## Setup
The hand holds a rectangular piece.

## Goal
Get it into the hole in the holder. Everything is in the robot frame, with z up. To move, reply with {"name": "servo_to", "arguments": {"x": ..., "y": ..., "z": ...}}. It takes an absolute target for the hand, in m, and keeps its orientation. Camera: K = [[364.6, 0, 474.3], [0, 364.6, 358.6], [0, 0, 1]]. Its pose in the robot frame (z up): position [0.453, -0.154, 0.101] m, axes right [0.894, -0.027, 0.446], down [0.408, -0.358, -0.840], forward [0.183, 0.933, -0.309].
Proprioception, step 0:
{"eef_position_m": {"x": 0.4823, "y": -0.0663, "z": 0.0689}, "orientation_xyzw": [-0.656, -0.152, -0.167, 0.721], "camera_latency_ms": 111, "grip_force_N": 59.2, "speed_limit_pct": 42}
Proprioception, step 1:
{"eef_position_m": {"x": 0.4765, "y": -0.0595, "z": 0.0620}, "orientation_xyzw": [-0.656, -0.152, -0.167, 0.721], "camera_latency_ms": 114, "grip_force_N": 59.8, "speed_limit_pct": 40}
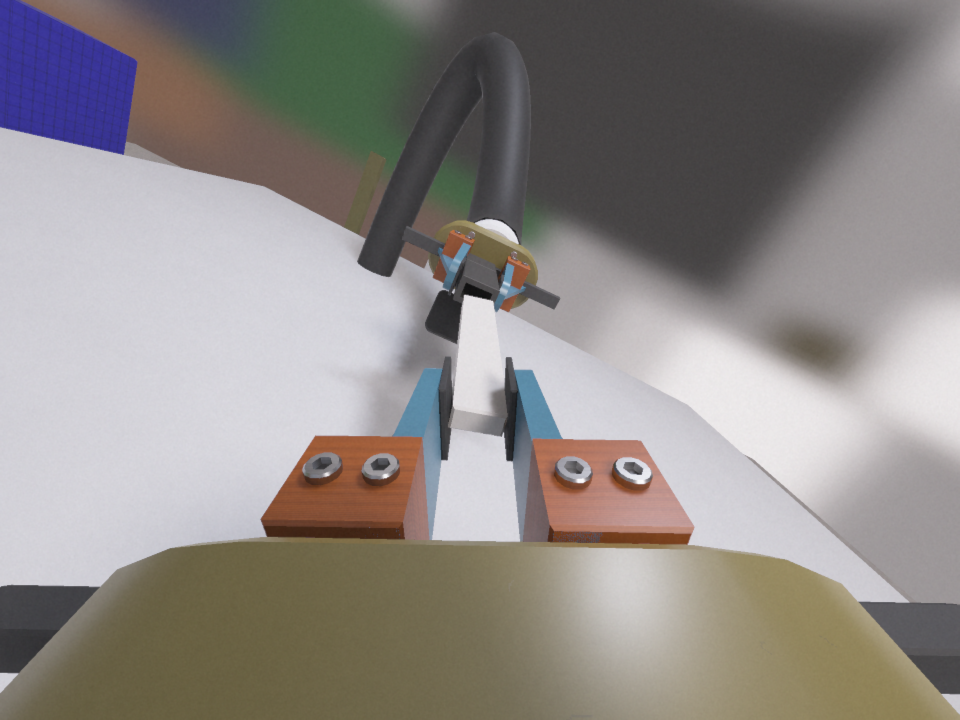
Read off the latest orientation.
[-0.656, -0.152, -0.167, 0.721]
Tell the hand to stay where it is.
{"name": "servo_to", "arguments": {"x": 0.4765, "y": -0.0595, "z": 0.0620}}
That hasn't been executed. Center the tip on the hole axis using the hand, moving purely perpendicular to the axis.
{"name": "servo_to", "arguments": {"x": 0.4770, "y": -0.0593, "z": 0.0595}}
